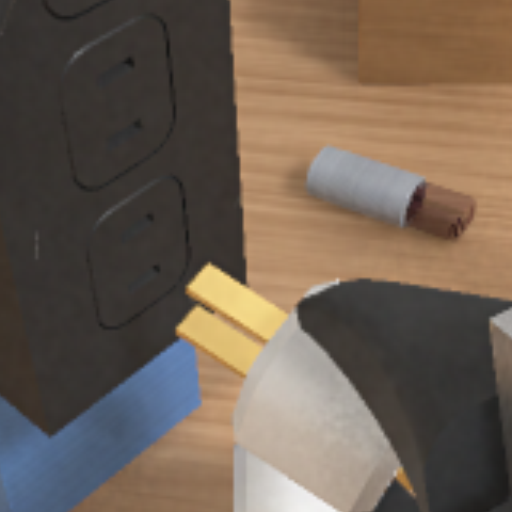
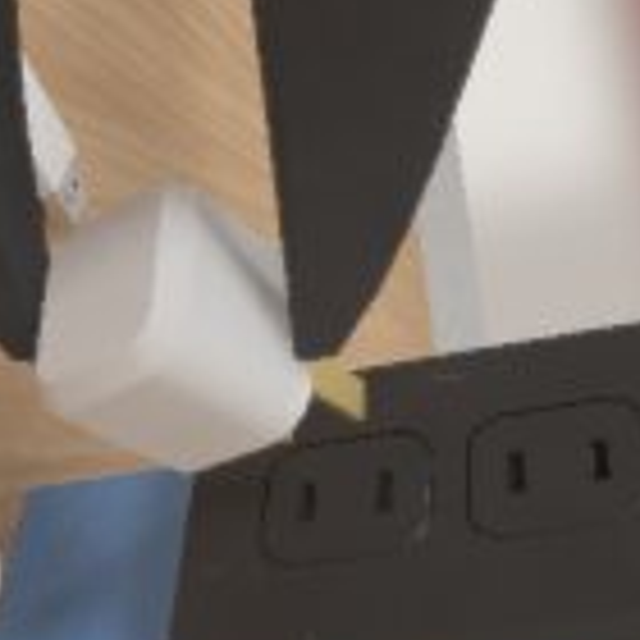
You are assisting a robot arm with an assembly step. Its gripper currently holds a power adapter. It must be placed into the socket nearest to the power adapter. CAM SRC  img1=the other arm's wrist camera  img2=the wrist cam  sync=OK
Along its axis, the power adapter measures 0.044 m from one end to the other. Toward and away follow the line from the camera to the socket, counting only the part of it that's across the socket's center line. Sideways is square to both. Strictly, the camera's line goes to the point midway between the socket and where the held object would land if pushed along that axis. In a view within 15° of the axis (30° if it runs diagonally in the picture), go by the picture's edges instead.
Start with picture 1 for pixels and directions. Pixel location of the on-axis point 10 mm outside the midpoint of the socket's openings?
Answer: (179, 280)
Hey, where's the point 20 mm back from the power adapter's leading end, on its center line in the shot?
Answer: (288, 362)
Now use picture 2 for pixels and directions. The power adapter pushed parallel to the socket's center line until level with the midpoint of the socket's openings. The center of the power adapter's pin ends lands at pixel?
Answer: (362, 477)
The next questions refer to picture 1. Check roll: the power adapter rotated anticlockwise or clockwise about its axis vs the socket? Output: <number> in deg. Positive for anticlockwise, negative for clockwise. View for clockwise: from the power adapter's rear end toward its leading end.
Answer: 0.0
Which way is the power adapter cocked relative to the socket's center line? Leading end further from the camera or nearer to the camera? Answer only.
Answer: Nearer
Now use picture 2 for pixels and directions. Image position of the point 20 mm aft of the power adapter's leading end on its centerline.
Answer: (232, 363)
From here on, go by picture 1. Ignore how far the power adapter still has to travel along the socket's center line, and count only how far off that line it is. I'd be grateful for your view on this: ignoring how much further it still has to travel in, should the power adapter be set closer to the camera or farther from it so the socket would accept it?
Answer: farther
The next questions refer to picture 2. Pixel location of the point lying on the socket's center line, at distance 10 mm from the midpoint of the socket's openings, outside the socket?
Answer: (321, 461)
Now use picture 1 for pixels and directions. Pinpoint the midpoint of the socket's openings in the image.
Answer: (140, 254)
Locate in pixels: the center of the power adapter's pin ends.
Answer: (189, 297)
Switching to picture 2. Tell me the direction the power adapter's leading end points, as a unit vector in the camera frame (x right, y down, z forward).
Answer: [0.48, 0.34, 0.81]
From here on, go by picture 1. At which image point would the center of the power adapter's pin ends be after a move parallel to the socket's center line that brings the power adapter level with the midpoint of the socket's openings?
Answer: (125, 252)
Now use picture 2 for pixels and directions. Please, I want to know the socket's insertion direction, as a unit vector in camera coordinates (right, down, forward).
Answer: [0.23, 0.59, 0.78]
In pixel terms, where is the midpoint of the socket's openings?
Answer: (344, 496)
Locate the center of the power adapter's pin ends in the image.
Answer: (324, 415)
